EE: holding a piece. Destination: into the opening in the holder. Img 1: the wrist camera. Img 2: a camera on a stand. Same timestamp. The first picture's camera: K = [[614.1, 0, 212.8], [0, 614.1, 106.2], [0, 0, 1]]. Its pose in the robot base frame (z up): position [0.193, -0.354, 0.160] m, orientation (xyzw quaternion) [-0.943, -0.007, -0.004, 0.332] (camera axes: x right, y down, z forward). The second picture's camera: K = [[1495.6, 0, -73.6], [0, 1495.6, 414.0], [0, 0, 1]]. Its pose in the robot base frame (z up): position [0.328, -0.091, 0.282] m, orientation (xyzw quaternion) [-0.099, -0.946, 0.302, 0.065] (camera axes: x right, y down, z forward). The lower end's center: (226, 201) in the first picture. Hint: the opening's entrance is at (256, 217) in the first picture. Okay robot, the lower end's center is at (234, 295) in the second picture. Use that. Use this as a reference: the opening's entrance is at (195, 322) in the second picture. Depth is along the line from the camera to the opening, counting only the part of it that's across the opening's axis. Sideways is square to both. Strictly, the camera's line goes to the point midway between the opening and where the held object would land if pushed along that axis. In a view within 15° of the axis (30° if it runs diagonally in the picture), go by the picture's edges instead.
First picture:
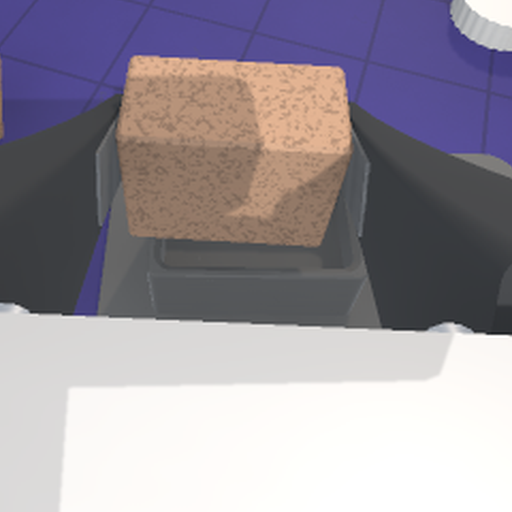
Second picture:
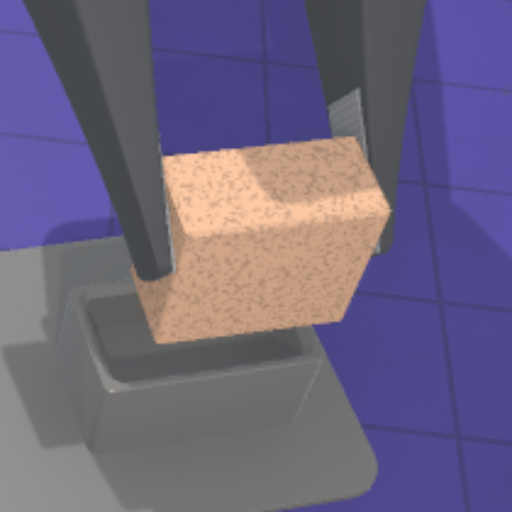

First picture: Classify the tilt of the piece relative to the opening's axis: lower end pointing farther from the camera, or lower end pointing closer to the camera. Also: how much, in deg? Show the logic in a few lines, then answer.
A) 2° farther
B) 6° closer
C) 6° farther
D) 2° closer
If it were straight, the piece would be seen about 30° from end-on
It's seen about 32° from end-on
Its rear end leans 32 - 30 = 2° farther from the camera, so its lower end points closer to the camera
Final answer: D
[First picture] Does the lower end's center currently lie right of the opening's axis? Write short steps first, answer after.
Lower end at (226, 201), opening at (256, 217)
Gap along the axis ≈ 7.7 mm
Pushed straight in, it lands at (225, 217)
Its miss has a component of 30.5 px left
Scale that way ≈ 4.1 px/mm
Offset = 30.5 / 4.1 = 7.4 mm
Final answer: no
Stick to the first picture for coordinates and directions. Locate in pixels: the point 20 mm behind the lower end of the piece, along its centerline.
(231, 150)
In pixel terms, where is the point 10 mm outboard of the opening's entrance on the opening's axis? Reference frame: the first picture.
(259, 196)
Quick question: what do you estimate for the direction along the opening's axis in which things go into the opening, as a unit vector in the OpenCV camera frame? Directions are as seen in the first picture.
[-0.01, 0.63, 0.78]
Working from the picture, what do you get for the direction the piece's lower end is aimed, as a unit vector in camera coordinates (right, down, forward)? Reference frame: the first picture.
[-0.03, 0.65, 0.76]
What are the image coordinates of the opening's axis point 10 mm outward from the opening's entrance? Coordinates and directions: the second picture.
(205, 293)
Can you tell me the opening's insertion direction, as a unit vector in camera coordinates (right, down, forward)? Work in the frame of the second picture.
[-0.06, 0.58, 0.81]
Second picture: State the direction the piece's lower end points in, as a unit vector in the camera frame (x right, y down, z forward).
[-0.05, 0.56, 0.83]
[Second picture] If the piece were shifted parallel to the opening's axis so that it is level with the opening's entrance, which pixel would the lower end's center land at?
(227, 318)
